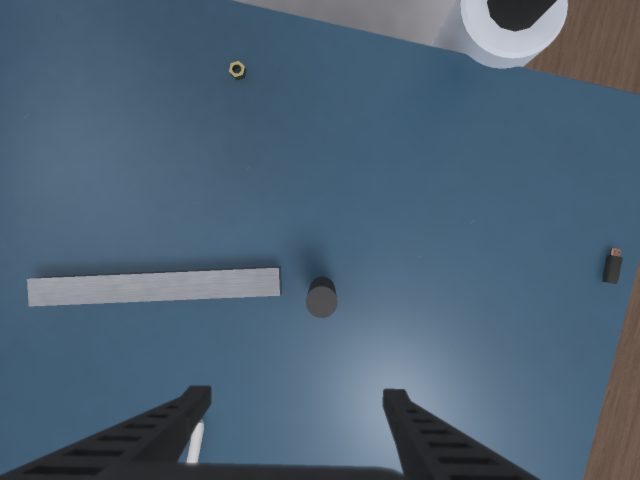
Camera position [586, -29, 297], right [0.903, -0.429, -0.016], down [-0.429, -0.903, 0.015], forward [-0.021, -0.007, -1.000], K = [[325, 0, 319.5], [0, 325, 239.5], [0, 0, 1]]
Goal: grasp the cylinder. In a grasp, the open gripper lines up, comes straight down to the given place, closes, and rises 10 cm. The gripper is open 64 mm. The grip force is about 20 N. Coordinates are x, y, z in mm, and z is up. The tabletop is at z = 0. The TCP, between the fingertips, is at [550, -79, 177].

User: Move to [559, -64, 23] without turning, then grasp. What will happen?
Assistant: It's held firmly, and lifts cleanly.

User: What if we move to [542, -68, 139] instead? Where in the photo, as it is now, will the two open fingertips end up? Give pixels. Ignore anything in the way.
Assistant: [214, 343] and [344, 345]

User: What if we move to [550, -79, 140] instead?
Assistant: [238, 357] and [369, 360]
